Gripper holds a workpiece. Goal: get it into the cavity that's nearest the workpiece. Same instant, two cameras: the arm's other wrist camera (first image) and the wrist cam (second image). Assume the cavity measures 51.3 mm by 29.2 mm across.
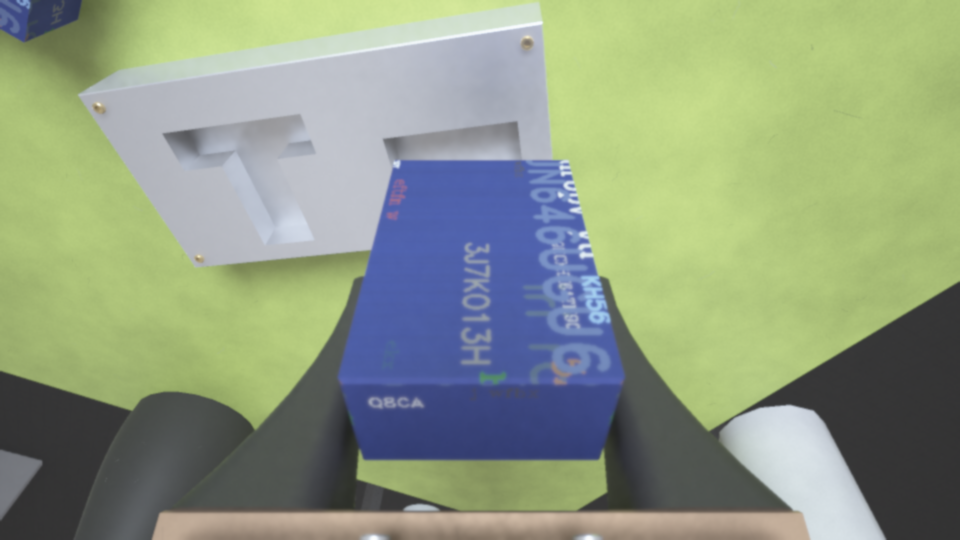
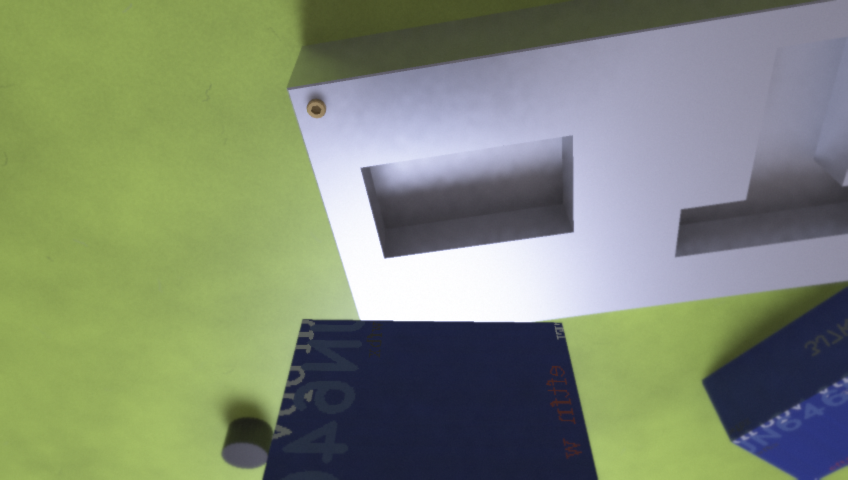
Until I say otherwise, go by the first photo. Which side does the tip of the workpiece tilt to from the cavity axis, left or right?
left

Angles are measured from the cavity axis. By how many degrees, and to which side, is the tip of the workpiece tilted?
3° to the left

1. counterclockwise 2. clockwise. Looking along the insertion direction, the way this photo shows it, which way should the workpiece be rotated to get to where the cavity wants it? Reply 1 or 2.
1

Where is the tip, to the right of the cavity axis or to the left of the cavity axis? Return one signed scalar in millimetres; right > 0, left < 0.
10

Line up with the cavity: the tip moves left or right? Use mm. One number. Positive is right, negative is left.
-10

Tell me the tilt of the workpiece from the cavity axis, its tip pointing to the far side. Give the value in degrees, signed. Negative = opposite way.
0

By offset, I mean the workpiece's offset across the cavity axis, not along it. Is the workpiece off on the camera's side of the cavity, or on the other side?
the camera's side

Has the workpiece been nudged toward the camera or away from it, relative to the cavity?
Toward it
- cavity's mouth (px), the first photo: [456, 164]
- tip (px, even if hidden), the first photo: [481, 199]
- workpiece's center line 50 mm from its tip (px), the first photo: [481, 317]
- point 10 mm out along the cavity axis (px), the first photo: [454, 178]
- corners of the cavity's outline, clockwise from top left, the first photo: [382, 138], [517, 121], [525, 189], [402, 203]
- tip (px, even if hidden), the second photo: [431, 366]
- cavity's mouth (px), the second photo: [471, 201]
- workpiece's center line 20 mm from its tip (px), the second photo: [430, 450]
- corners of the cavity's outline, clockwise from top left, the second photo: [360, 167], [573, 135], [573, 232], [383, 259]
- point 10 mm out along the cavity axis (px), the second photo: [475, 224]
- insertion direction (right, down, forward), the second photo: [-0.03, -0.61, 0.79]
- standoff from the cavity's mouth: 43 mm
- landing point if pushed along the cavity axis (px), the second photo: [425, 239]
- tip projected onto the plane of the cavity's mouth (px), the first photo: [486, 136]
